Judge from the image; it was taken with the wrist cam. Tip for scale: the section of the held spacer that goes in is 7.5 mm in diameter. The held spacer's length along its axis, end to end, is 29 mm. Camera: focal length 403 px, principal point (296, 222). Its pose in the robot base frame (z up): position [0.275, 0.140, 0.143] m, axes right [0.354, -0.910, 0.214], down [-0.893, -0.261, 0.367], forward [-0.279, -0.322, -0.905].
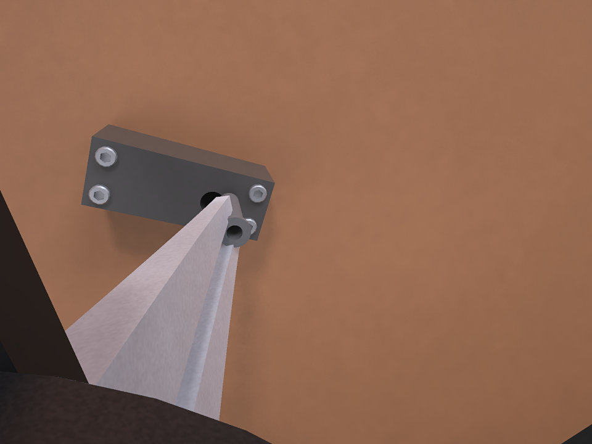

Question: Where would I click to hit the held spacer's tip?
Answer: (228, 202)
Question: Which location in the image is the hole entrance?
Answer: (212, 203)
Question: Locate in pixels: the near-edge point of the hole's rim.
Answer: (210, 191)
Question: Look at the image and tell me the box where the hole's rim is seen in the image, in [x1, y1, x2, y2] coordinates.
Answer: [200, 191, 224, 214]
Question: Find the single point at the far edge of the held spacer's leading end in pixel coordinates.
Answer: (229, 211)
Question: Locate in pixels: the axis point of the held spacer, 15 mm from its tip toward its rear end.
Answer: (231, 216)
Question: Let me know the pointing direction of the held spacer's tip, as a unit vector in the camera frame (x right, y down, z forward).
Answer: [-0.21, -0.36, 0.91]
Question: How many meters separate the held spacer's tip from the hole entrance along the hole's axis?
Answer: 0.0033 m
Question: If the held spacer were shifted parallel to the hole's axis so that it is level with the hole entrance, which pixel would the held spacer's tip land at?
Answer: (228, 199)
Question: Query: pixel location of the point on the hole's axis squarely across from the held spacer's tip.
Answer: (212, 206)
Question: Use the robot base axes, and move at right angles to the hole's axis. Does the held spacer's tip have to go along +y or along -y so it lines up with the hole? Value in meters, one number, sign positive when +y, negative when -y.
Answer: +0.0052
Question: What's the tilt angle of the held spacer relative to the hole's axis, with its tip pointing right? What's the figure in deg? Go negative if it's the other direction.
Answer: 0
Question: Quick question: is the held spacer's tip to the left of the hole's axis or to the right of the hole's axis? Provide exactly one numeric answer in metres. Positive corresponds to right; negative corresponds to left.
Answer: +0.0059
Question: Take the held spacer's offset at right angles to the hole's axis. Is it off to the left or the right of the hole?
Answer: right
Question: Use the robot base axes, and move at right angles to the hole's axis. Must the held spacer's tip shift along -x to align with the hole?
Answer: yes
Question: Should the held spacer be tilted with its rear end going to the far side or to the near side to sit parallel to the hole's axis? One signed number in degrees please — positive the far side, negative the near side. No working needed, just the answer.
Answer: 0
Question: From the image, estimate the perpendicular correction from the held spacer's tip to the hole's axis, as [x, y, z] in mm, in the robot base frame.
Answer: [-3.0, 5.2, 0.0]
